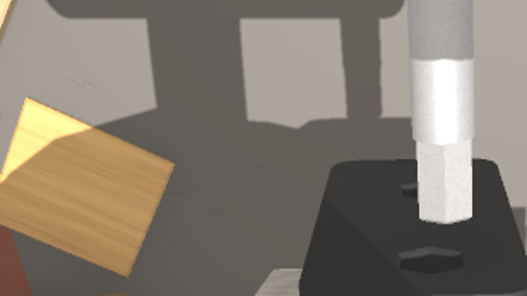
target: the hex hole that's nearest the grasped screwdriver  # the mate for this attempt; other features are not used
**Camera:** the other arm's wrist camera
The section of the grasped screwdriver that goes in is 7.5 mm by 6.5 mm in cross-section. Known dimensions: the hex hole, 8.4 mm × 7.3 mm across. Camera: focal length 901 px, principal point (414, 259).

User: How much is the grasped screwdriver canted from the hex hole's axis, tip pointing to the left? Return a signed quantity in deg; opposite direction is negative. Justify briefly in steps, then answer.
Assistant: Tip at (445, 215)
20 mm back along its center line: (441, 51)
If it were straight, that would be at (444, 51)
The difference has a component of 3.6 px to the left
At about 8.69 px/mm, that's 3.6 / 8.69 = 0.4 mm
Its back end leans asin(0.4 / 20) = 1° that way, so its tip points to the right
=> -1
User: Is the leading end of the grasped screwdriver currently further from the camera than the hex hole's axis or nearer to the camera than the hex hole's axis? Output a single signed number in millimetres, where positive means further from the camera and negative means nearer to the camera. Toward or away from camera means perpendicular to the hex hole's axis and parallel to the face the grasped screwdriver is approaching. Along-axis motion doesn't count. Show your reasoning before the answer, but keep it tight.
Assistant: Tip at (445, 215), hex hole at (430, 259)
Gap along the axis ≈ 4.3 mm
Pushed straight in, it lands at (446, 248)
Its miss has a component of 11.5 px further from the camera
Scale that way ≈ 3.02 px/mm
Offset = 11.5 / 3.02 = 3.8 mm
=> +3.8
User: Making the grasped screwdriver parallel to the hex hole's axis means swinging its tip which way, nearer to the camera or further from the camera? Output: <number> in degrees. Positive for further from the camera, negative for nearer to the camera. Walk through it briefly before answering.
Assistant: Tip at (445, 215)
20 mm back along its center line: (441, 51)
If it were straight, that would be at (444, 51)
The difference has a component of 0.3 px further from the camera
At about 1.44 px/mm, that's 0.3 / 1.44 = 0.2 mm
Its back end leans asin(0.2 / 20) = 1° that way, so its tip points nearer to the camera
=> +1
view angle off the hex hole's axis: 68 degrees
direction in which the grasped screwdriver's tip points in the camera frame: [0.04, 0.93, 0.37]
